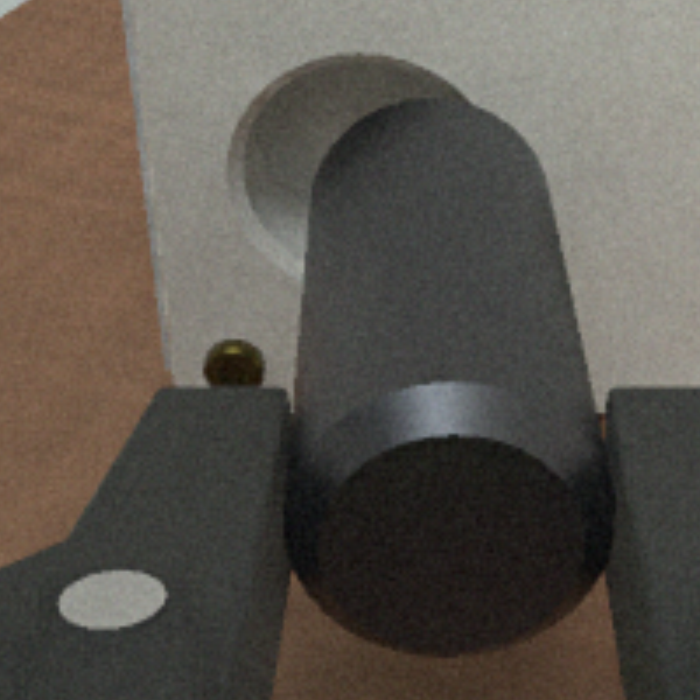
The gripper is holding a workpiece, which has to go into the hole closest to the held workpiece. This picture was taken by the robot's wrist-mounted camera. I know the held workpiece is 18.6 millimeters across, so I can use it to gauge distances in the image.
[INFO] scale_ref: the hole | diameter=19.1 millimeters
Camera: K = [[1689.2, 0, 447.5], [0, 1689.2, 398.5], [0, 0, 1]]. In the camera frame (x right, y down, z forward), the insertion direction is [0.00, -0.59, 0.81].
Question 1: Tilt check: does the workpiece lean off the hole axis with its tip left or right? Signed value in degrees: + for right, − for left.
-2
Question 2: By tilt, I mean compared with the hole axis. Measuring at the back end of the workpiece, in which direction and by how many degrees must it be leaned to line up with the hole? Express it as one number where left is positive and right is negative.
+2°
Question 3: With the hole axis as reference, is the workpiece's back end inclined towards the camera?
Yes
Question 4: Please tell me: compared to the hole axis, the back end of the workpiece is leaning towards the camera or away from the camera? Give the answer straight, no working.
Towards
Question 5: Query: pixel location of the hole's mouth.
(363, 180)
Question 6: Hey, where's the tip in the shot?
(429, 201)
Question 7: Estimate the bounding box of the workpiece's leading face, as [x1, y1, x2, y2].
[336, 114, 522, 284]
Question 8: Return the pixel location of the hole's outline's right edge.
(484, 187)
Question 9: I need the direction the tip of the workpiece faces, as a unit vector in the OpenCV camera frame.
[-0.04, -0.51, 0.86]
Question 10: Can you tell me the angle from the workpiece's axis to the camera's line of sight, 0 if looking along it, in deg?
24°
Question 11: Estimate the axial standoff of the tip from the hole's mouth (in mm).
1 mm
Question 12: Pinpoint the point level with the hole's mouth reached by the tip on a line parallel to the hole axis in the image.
(429, 196)
